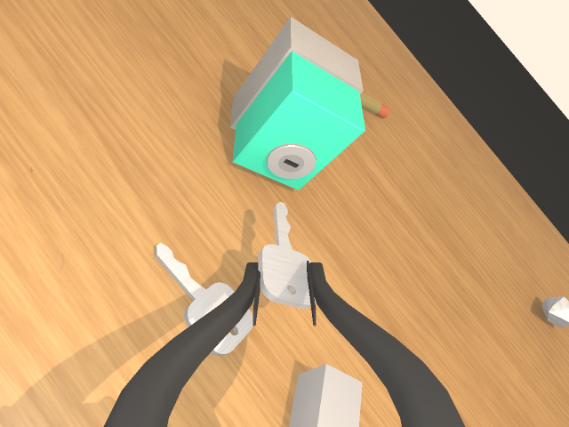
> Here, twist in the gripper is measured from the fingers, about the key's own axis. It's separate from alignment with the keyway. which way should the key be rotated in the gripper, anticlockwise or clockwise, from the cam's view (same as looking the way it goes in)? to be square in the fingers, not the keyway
anticlockwise
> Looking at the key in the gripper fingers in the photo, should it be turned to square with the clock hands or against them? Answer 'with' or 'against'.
against
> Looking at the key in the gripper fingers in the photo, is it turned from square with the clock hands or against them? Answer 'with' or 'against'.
with
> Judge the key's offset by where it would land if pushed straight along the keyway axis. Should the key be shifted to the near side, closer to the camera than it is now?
No
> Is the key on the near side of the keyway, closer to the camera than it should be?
Yes
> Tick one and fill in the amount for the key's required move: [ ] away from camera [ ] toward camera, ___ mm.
Away from camera, 4.5 mm
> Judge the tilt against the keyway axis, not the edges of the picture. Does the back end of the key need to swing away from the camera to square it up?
Yes
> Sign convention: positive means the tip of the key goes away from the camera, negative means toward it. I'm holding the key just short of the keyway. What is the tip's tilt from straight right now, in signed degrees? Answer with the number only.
6.3
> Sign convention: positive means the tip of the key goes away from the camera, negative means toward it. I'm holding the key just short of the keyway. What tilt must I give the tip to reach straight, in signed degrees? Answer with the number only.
-6.3
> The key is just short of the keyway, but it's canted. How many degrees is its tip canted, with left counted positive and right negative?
+4.3°
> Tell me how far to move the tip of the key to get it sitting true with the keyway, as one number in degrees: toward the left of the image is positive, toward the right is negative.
-4.3°
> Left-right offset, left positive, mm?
5.1 mm
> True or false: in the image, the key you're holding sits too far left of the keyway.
True
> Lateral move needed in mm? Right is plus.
5.1 mm
